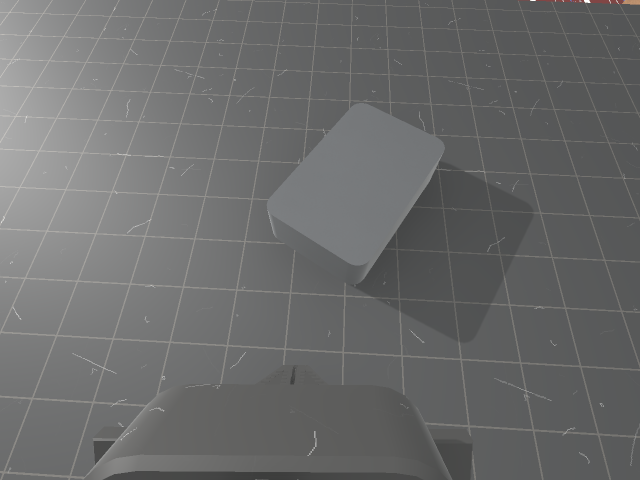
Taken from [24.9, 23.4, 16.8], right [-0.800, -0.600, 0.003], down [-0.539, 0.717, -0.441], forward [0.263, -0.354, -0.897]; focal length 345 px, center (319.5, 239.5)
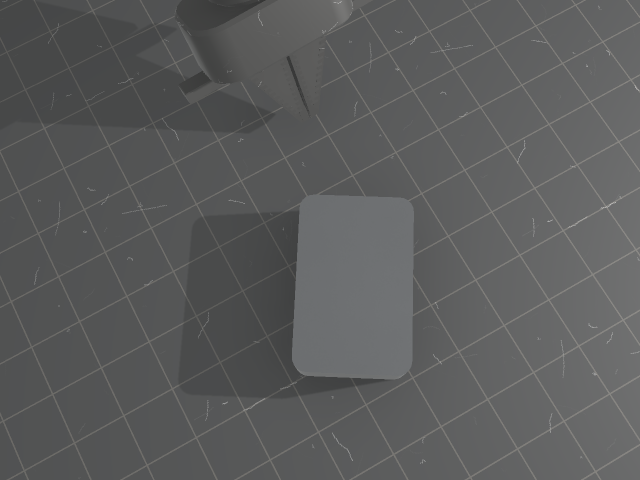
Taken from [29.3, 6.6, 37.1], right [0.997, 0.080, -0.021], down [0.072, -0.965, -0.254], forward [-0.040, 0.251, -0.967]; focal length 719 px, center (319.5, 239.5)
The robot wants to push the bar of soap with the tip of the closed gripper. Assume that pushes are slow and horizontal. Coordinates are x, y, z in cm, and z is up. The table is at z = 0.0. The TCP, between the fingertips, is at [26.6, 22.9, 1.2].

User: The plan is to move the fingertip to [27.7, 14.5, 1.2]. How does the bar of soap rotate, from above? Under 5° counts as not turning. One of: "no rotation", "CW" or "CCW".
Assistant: CCW

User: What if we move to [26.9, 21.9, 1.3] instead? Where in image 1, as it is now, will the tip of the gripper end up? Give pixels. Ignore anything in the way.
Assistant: [302, 349]

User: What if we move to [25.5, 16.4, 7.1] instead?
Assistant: [433, 207]

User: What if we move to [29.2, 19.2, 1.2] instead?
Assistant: [300, 273]
